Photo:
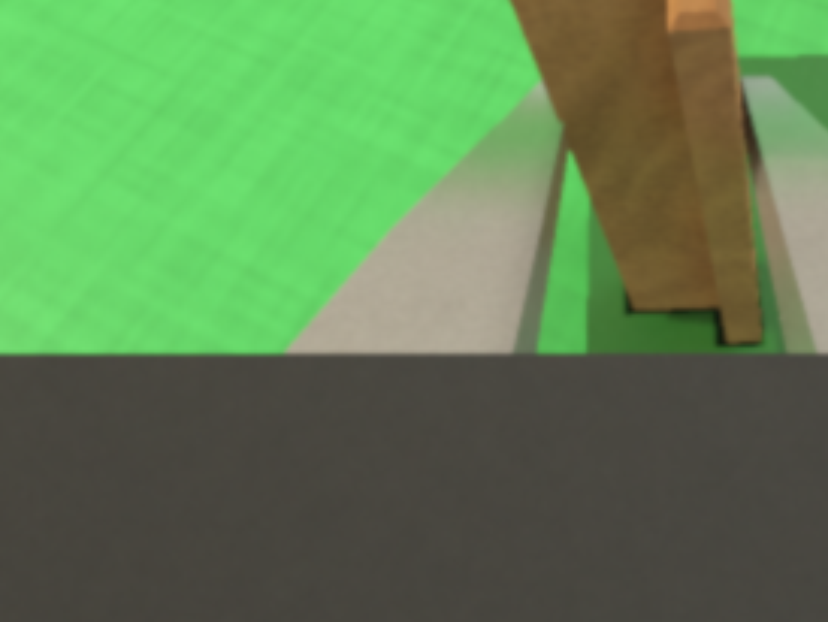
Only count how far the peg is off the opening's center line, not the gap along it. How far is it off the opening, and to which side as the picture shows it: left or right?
1.0 mm to the right

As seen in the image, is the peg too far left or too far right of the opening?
Too far right

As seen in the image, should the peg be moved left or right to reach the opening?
Left

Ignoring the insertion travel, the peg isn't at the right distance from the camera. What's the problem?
It's too close to the camera.

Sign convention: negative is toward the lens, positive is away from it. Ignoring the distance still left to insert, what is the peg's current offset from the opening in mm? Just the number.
-2.0

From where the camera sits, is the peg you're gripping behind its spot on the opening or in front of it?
In front

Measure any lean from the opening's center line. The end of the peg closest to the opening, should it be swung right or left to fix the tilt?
It should be swung left.

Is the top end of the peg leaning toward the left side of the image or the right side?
Left side

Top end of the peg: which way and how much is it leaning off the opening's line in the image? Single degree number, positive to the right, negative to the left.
-7°
